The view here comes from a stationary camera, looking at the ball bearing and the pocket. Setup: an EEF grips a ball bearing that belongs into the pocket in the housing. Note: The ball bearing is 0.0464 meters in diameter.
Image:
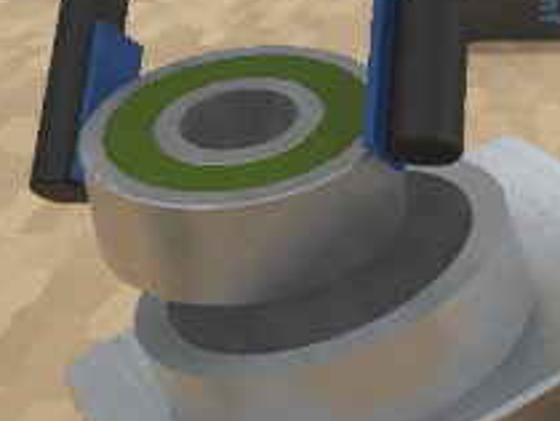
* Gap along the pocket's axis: 5 mm
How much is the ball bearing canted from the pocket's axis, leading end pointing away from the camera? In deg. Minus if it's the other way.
8
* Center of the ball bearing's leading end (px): (252, 211)
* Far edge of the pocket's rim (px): (292, 191)
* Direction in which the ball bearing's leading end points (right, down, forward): [0.08, 0.90, 0.43]
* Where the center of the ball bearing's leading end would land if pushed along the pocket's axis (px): (264, 241)
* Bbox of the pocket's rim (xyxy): [167, 169, 472, 354]
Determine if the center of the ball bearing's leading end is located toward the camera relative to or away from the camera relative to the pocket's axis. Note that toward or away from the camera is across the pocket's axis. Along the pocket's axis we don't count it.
Away
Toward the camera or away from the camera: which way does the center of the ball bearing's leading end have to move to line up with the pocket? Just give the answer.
Toward
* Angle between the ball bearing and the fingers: 52°
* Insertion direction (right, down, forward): [0.30, 0.89, 0.35]
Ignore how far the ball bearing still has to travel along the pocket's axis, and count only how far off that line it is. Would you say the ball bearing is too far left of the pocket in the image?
Yes
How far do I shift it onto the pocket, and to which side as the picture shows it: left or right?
7 mm to the right
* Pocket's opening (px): (319, 255)
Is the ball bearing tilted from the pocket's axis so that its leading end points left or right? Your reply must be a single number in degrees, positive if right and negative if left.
-11
